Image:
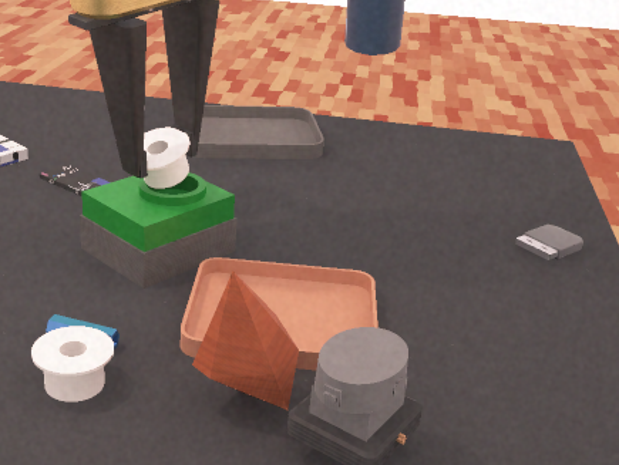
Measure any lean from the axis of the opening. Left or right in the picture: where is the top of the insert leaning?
Left

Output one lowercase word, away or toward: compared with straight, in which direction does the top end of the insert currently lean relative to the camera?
toward

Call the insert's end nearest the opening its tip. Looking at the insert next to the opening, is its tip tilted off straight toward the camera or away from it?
Its tip is tilted off away from the camera.

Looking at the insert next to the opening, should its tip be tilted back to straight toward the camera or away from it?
Its tip should be tilted back toward the camera.

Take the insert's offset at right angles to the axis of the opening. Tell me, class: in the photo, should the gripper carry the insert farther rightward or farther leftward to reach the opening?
It should carry it farther rightward.
